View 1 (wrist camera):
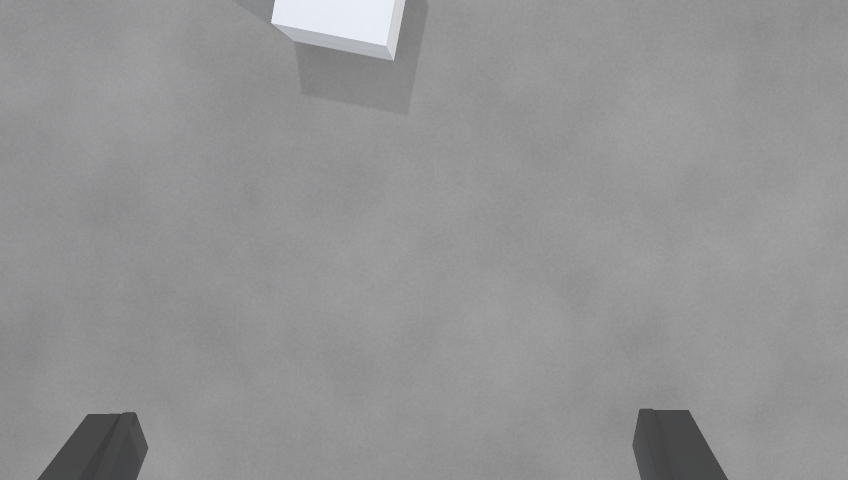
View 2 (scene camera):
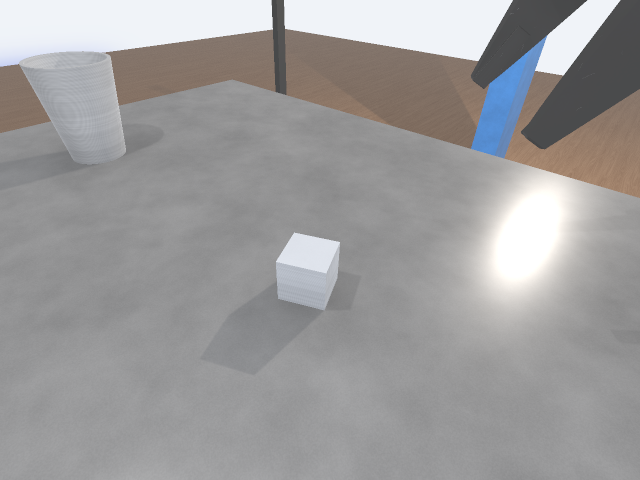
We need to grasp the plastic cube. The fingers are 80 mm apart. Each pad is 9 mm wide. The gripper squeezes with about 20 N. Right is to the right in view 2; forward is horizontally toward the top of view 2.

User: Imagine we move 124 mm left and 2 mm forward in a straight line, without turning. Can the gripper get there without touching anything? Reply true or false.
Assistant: true
